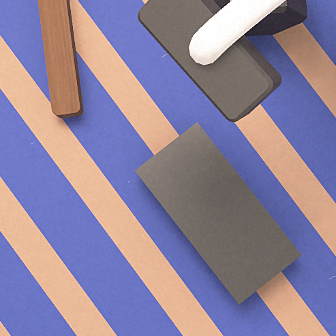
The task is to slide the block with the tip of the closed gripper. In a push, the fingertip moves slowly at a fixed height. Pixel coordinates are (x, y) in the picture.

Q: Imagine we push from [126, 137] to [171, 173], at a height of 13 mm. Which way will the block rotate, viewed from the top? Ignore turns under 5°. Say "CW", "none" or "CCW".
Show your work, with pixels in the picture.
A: In the picture, it goes mostly right.
The center of mass is at [217, 212].
The push's line passes through the center of mass.
Pushing right, through the center of mass, slides it with almost no turn.
Answer: none
